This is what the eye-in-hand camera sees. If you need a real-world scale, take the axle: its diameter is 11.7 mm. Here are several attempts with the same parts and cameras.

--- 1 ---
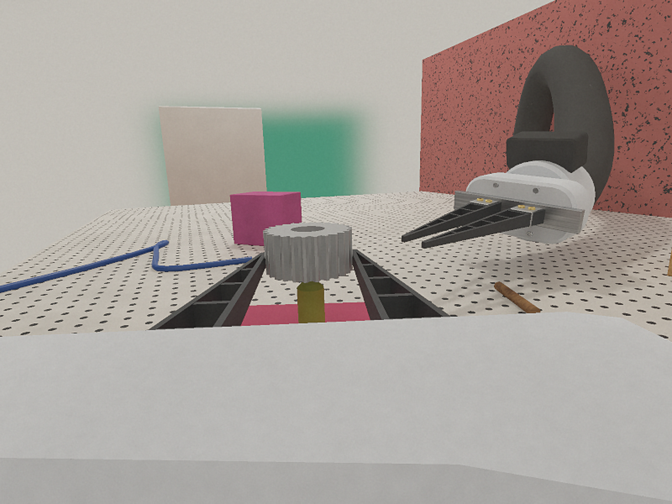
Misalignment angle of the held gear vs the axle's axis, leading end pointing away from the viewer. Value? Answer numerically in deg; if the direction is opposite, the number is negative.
0

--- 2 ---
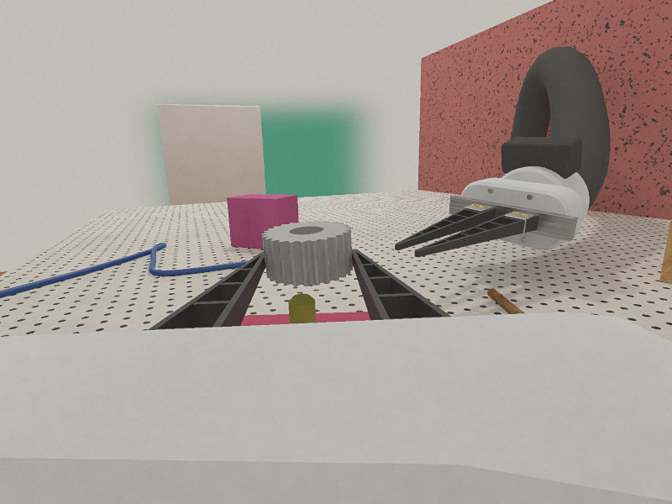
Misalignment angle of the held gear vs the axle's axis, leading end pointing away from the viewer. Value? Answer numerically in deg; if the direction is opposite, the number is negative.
3

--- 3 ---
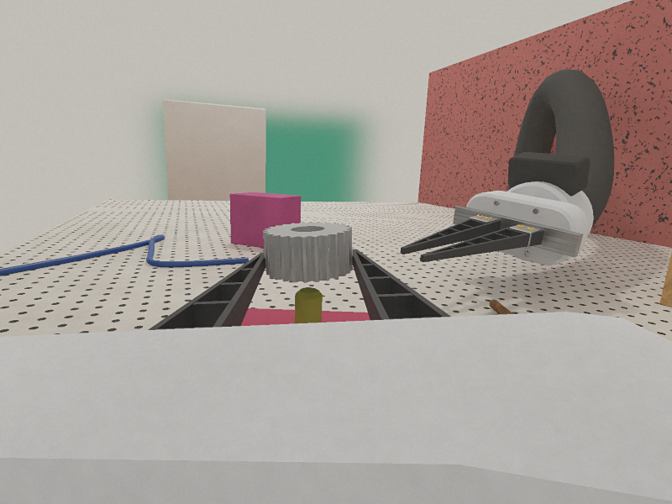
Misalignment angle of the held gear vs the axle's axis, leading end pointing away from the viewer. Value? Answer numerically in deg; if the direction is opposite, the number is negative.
0

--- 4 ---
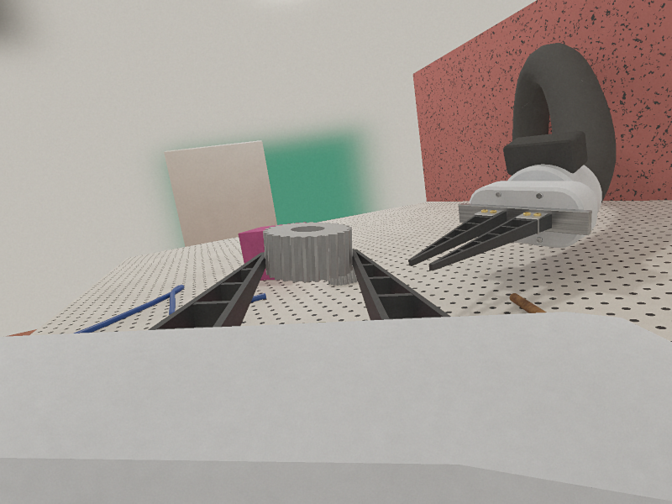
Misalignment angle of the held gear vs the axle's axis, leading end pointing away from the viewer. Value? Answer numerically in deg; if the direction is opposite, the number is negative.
3

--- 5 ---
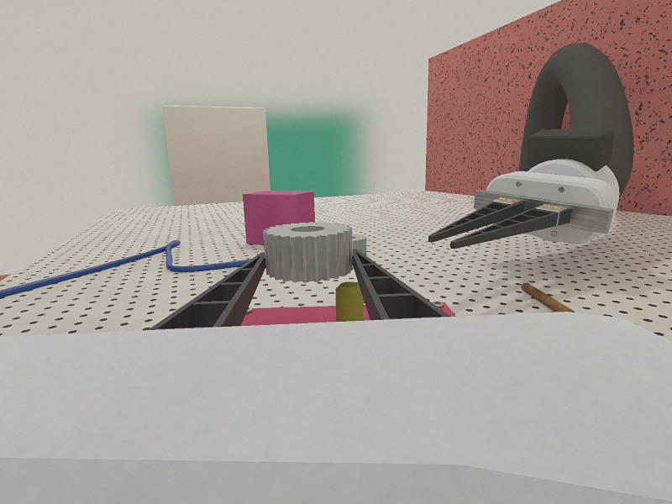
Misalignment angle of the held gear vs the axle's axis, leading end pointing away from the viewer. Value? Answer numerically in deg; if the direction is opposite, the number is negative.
0

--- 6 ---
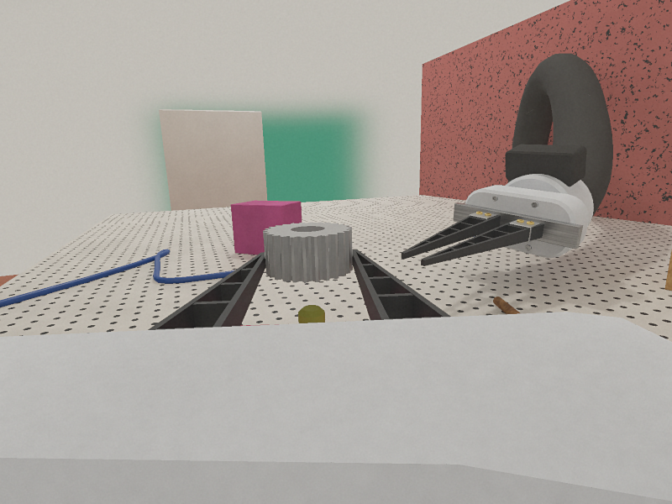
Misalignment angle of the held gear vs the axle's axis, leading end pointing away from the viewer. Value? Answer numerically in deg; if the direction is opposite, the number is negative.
0

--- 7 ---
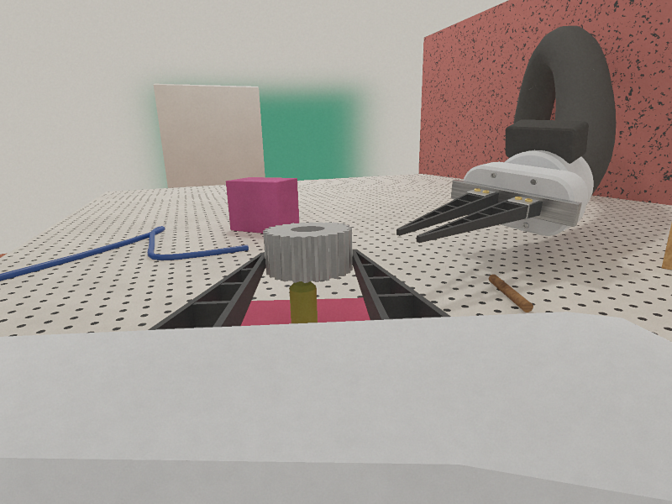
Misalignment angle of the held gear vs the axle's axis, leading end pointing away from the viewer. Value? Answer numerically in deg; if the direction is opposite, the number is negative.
-3

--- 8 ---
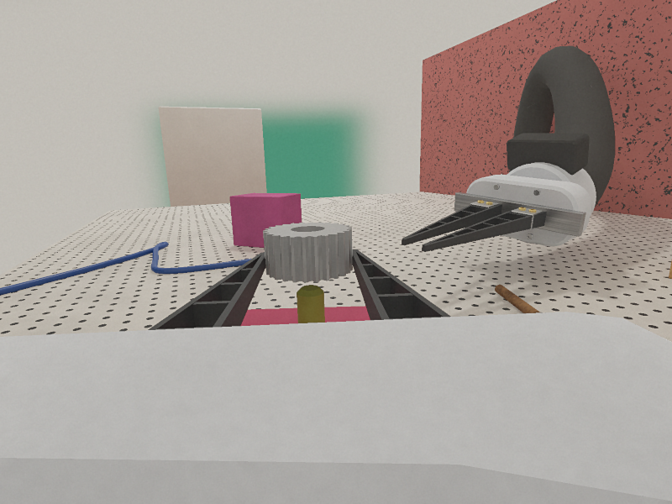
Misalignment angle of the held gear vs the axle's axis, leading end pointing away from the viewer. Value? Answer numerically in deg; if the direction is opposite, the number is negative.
0
